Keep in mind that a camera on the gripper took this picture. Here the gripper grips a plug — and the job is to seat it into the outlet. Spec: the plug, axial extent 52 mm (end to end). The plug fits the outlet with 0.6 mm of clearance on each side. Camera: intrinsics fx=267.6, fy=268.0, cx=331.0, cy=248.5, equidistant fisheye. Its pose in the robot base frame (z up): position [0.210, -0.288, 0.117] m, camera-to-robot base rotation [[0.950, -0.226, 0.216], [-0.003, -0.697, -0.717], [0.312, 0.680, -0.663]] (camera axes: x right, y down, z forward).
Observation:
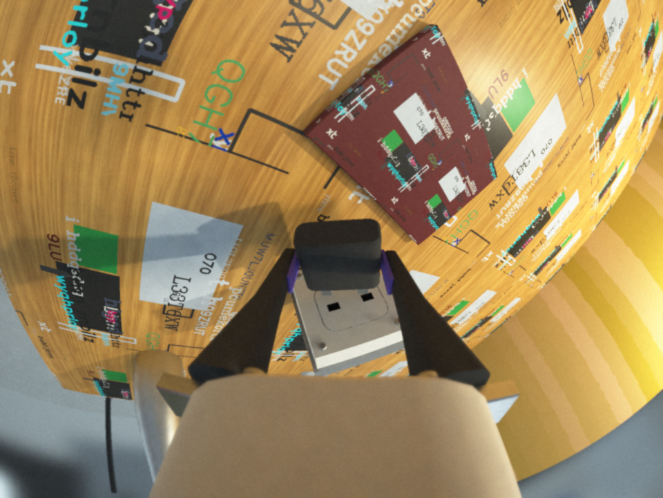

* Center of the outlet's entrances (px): (350, 301)
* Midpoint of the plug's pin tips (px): (344, 292)
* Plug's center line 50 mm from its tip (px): (337, 234)
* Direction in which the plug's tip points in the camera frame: [0.11, 0.67, 0.74]
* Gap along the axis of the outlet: 3 mm
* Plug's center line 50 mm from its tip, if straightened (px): (348, 231)
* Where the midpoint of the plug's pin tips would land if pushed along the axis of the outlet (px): (344, 295)
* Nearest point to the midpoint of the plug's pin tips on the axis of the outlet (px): (351, 299)
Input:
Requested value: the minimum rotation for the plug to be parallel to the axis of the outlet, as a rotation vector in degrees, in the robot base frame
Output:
[0, 0, -7]
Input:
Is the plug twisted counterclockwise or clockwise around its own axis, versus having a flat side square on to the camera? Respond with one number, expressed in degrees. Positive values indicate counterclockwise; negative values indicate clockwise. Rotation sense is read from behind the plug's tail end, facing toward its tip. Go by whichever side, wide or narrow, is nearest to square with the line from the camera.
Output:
-6
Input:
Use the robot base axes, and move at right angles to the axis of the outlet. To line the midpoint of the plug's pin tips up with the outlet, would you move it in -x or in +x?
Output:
+x
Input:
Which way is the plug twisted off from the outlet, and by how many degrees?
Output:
Clockwise, 20°
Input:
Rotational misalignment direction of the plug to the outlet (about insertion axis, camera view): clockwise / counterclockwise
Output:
clockwise
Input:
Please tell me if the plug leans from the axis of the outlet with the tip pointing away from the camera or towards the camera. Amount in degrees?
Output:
Away, 3°
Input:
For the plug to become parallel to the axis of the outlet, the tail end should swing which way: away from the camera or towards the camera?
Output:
Away
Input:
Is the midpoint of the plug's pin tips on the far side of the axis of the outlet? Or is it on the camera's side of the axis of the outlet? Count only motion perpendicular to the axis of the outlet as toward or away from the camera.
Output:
Far side
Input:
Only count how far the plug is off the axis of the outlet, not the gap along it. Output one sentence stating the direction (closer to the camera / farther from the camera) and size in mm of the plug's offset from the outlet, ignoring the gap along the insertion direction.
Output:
The plug is 5 mm farther from the camera.
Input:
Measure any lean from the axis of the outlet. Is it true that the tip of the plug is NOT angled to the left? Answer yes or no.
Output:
yes
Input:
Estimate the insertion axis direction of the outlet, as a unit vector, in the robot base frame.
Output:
[0.00, -1.00, 0.00]
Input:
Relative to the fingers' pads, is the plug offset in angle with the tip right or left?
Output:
Right
